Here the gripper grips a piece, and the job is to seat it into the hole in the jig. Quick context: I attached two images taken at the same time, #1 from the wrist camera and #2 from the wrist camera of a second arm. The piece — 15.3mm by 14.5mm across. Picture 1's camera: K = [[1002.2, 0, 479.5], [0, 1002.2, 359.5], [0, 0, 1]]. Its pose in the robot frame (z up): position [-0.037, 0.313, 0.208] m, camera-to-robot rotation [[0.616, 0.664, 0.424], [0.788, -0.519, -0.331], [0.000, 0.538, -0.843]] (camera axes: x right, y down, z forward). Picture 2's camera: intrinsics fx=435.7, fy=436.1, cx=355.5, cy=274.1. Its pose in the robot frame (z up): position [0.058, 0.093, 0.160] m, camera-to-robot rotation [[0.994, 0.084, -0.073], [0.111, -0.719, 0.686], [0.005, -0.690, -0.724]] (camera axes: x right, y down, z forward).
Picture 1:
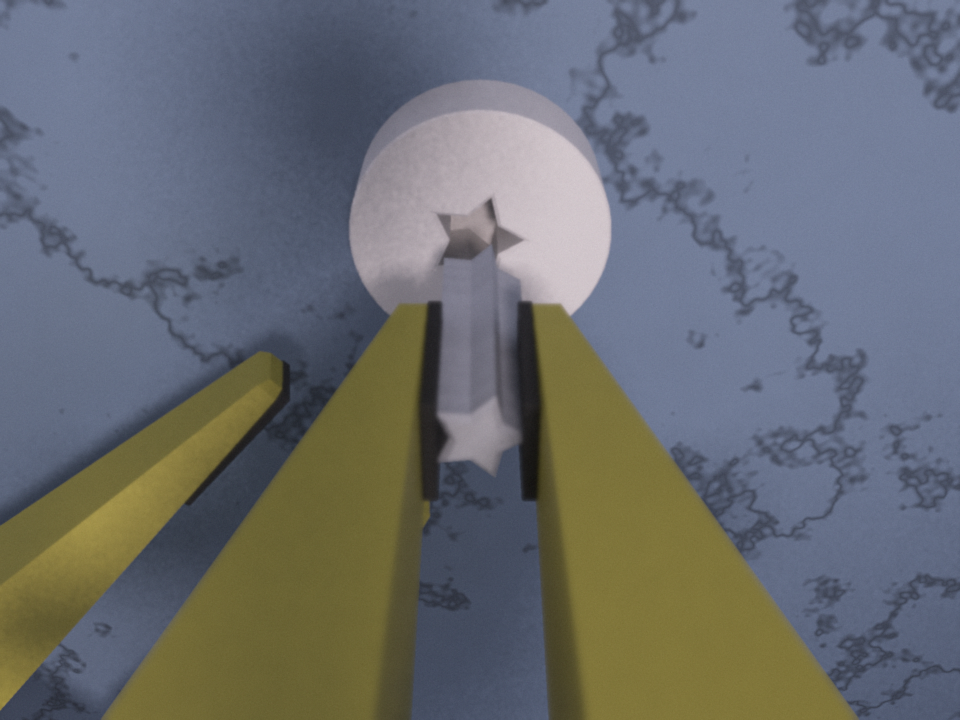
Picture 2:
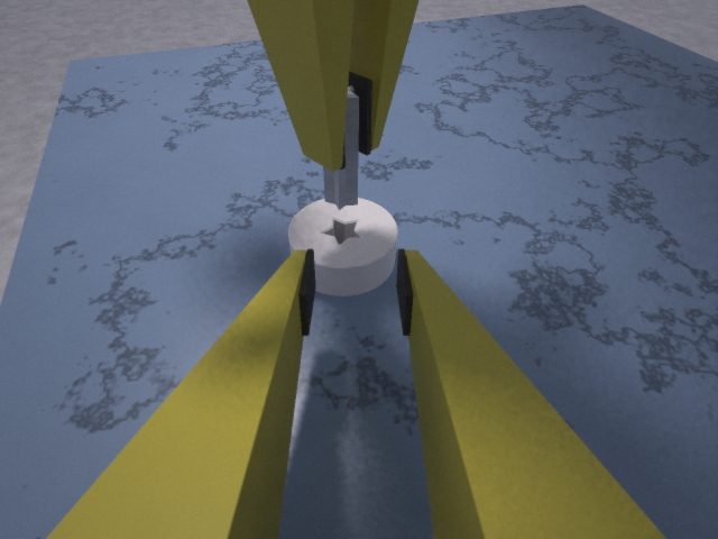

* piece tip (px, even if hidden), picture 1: (478, 277)
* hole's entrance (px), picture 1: (476, 241)
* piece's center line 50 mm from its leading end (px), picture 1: (479, 433)
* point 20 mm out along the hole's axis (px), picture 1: (475, 288)
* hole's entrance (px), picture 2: (342, 230)
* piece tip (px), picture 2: (342, 201)
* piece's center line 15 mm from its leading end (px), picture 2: (341, 174)
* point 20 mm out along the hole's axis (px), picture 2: (342, 196)
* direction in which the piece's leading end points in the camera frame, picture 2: [-0.01, 0.69, 0.72]
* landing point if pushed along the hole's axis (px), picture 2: (342, 229)
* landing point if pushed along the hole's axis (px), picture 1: (478, 239)
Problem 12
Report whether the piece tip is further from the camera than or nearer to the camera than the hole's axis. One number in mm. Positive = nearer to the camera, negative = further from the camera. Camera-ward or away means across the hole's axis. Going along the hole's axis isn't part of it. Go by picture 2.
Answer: -0.7
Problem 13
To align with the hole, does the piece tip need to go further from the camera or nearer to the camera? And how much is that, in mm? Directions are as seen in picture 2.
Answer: nearer, 0.7 mm
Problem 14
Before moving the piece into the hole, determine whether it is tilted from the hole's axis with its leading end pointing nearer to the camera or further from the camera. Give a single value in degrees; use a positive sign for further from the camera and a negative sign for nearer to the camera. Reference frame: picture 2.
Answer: 0
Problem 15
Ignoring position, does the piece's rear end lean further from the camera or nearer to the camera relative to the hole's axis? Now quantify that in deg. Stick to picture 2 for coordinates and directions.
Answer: 0°
